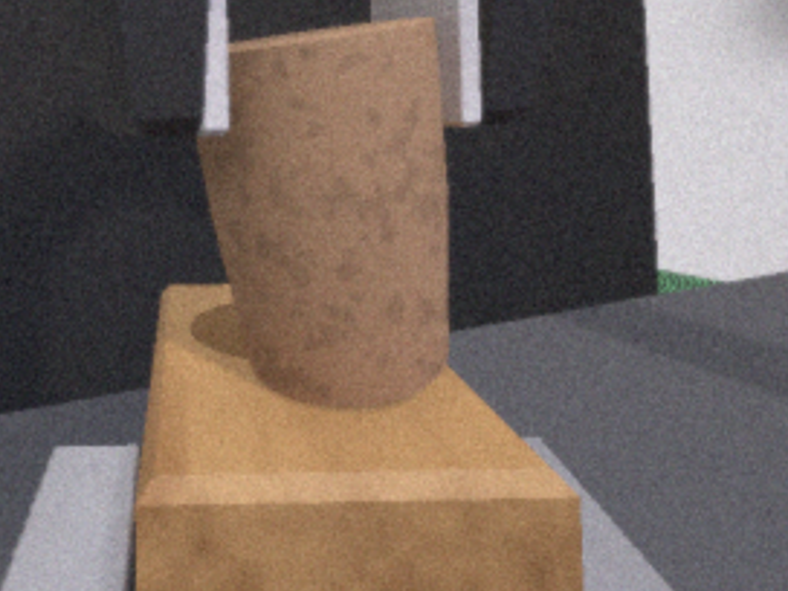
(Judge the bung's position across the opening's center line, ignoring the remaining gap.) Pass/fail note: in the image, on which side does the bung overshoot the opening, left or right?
Right

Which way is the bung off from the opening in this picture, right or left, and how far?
Right, 5.9 mm

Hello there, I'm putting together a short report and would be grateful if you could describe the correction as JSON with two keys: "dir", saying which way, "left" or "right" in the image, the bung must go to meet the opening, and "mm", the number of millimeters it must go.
{"dir": "left", "mm": 5.9}

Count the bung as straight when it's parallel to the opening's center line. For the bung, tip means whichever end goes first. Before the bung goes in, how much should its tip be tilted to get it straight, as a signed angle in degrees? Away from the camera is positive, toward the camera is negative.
-8°

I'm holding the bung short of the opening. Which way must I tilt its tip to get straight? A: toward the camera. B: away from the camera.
A

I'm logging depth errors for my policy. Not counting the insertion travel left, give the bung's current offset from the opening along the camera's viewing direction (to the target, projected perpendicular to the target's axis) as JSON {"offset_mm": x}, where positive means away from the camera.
{"offset_mm": -11.5}

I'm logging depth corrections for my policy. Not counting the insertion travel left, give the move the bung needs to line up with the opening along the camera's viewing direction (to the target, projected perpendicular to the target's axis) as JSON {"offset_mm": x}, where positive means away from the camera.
{"offset_mm": 11.5}

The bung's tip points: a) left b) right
b

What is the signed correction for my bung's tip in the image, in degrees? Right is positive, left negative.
-6°

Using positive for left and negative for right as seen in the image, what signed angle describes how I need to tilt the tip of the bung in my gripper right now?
6°
